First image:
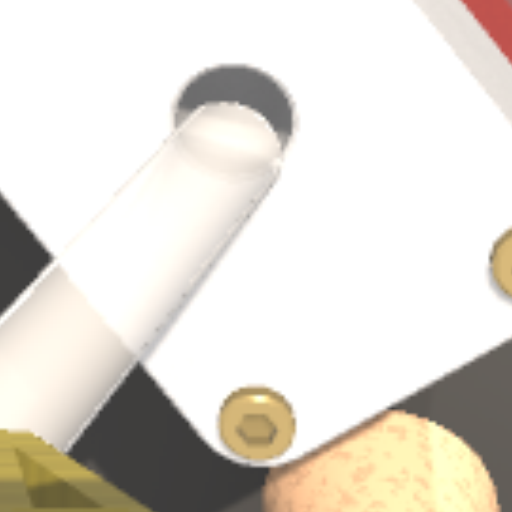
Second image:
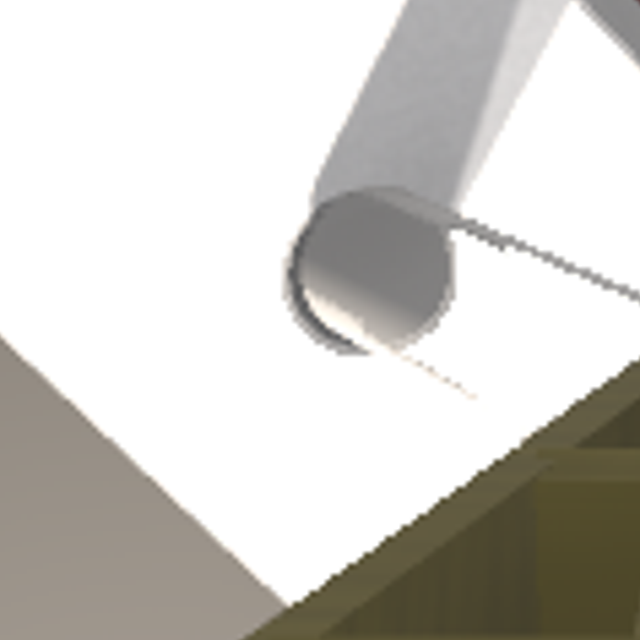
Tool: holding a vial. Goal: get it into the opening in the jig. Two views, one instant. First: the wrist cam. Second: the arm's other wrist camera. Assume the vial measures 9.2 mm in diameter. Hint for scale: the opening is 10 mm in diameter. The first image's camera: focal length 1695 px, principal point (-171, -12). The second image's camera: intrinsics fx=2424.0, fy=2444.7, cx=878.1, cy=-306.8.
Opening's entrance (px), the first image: (233, 123)
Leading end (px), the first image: (233, 146)
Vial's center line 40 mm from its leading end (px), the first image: (23, 393)
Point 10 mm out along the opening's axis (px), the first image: (232, 166)
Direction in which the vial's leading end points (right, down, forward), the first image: [0.54, -0.35, 0.77]
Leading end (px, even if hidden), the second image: (367, 258)
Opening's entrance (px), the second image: (370, 273)
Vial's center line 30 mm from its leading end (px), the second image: (579, 365)
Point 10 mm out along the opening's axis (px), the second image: (375, 333)
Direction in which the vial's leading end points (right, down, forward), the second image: [-0.54, 0.01, 0.84]
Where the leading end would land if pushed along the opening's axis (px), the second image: (367, 249)
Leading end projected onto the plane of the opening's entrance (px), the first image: (234, 140)

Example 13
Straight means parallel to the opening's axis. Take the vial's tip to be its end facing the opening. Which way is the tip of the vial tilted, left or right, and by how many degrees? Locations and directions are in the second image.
Left, 20 degrees

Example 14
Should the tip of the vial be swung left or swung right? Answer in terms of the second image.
It should be swung right.

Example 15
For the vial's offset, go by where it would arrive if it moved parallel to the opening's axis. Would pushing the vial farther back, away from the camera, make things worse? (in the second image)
No

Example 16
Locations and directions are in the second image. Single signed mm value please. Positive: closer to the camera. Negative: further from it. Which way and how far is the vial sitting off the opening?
1.6

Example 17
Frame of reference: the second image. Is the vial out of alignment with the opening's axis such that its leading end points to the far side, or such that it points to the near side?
Far side

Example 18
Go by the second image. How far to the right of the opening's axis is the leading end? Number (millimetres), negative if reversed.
-0.1

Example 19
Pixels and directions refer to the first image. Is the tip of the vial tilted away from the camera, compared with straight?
No

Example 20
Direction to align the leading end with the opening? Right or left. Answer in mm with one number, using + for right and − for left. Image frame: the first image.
-0.1
